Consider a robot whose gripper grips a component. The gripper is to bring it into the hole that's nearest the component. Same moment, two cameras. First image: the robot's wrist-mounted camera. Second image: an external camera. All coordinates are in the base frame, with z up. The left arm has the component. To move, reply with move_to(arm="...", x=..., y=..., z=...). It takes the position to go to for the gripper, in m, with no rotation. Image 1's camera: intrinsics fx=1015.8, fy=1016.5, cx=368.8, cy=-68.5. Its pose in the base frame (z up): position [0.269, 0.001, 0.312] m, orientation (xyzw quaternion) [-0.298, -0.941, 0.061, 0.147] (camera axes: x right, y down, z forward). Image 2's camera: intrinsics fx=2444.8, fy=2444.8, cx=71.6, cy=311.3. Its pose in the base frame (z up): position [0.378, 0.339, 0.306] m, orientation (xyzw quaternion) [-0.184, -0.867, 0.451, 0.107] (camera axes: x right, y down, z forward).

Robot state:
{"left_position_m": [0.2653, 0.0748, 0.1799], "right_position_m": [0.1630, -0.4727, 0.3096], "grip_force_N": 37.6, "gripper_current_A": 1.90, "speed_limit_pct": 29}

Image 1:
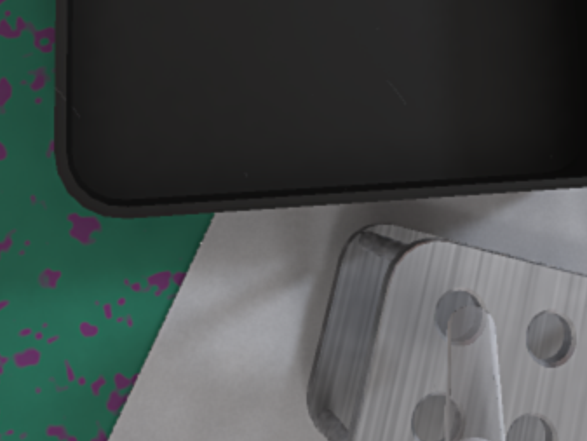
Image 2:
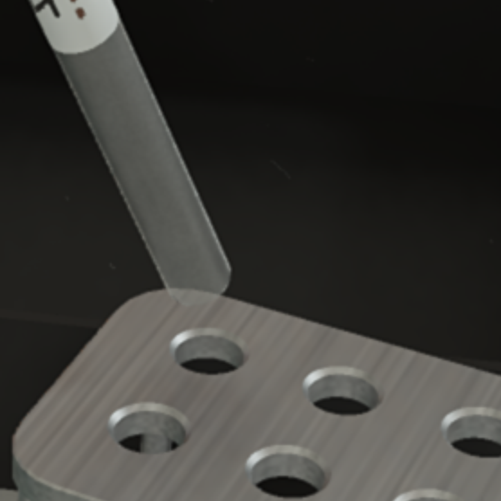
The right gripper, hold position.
move_to(arm="right", x=0.1630, y=-0.4727, z=0.3096)
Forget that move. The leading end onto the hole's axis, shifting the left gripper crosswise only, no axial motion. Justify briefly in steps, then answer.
Now at [0.2653, 0.0748, 0.1799]
Move by [-0.0016, 0.0010, 0.0000]
x: 0.2653 - 0.0016 = 0.2637
y: 0.0748 + 0.0010 = 0.0758
z: 0.1799 + 0.0000 = 0.1799
Answer: move_to(arm="left", x=0.2637, y=0.0758, z=0.1799)
